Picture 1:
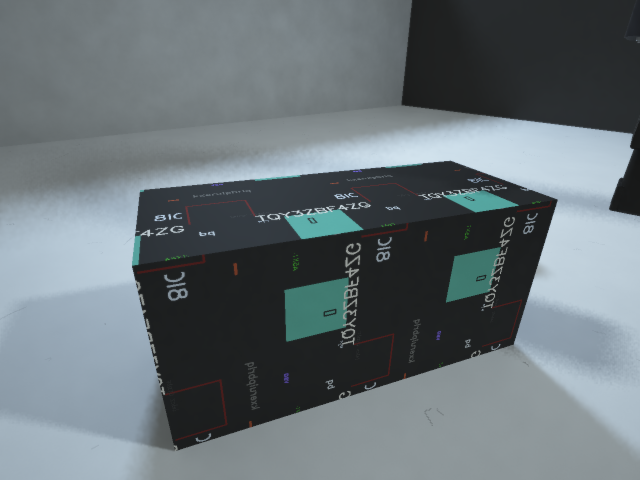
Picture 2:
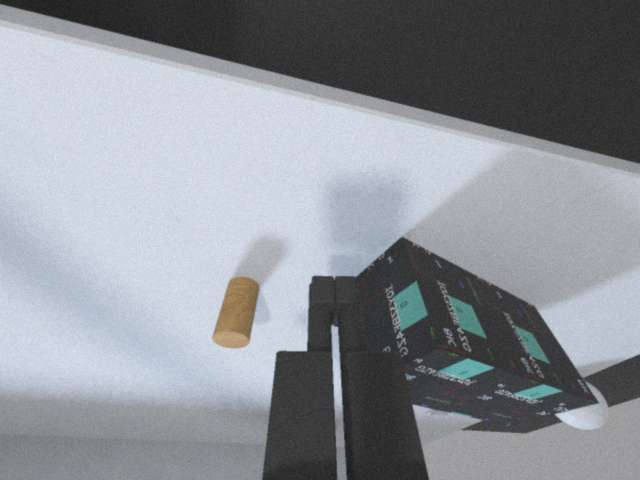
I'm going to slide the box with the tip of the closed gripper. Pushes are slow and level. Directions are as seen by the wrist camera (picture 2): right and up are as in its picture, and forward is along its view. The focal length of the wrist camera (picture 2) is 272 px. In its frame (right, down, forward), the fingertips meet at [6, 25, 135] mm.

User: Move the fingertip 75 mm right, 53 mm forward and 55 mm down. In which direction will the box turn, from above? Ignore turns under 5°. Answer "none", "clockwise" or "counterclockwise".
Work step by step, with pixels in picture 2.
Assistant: The push goes from [332, 289] to [437, 355].
In picture 2, it goes mostly right.
The center of mass is at [460, 340]. Projected to the push's height, it's at [474, 377].
The push's line passes through the center of mass.
Pushing right, through the center of mass, slides it with almost no turn.
Answer: none

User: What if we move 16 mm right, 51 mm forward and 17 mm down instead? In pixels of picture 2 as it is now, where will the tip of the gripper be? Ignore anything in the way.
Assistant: [352, 300]

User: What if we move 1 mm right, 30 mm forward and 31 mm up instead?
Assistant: [332, 228]
